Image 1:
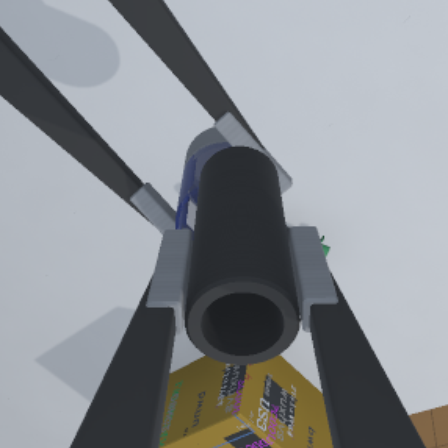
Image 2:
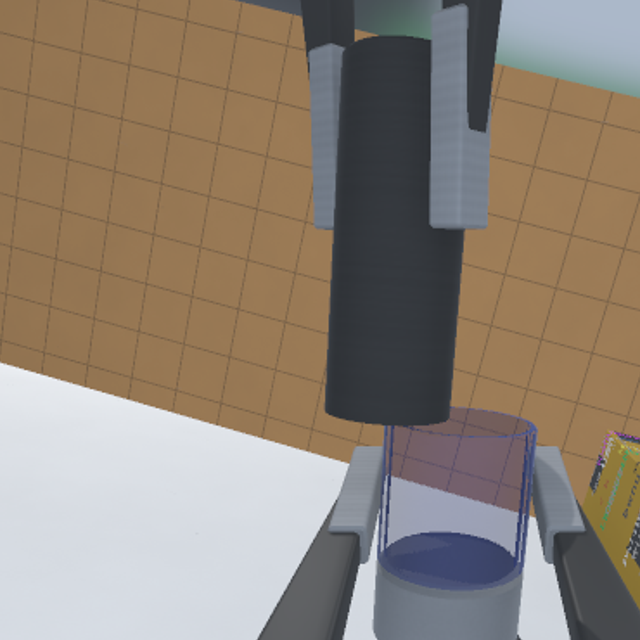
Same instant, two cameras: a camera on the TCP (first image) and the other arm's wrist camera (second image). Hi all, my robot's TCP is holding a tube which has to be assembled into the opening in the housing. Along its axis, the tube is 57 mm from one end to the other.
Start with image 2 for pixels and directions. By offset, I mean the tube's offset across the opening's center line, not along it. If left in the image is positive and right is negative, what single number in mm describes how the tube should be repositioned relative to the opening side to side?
-13.5 mm
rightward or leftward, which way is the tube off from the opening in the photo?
leftward
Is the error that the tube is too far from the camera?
No
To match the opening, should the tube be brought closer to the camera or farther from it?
Farther
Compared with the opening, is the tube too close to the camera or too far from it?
Too close
